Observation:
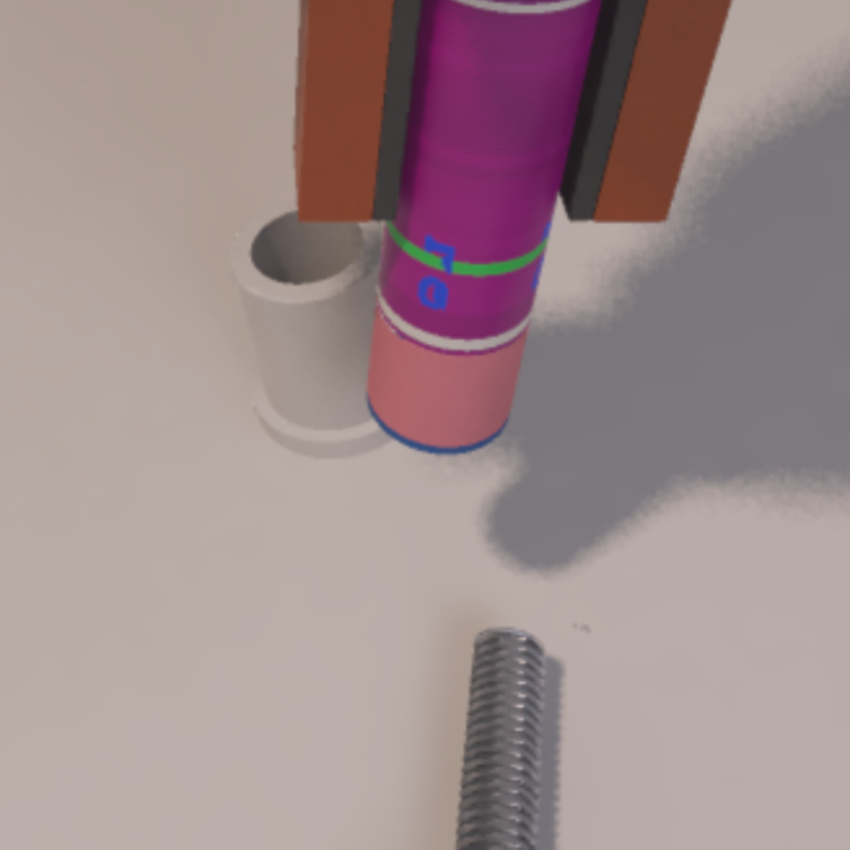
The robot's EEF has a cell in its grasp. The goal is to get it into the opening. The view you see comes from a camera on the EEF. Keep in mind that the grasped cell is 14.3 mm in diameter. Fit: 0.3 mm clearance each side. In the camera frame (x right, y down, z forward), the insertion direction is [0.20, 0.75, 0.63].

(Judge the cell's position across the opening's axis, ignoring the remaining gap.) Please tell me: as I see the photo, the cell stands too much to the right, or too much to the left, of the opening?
Too much to the right
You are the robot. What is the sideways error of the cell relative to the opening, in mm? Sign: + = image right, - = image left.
+11.2 mm
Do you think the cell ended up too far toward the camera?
Yes
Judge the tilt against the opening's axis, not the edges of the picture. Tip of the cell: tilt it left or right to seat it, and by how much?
Right by 12°
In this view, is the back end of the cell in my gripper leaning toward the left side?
No
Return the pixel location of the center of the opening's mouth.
(306, 244)
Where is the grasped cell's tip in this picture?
(437, 401)
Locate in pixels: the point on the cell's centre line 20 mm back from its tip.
(461, 252)
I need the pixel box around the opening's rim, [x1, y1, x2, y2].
[250, 207, 363, 284]
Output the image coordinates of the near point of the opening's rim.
(312, 283)
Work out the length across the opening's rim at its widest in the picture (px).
114
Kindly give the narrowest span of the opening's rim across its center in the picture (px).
74
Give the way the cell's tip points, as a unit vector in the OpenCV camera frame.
[0.00, 0.76, 0.65]
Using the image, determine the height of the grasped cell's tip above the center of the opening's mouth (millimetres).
9.8
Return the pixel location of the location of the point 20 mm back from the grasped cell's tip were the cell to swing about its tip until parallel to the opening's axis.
(416, 255)
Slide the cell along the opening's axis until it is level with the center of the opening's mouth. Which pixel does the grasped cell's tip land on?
(446, 463)
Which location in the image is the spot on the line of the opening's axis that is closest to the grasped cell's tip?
(293, 186)
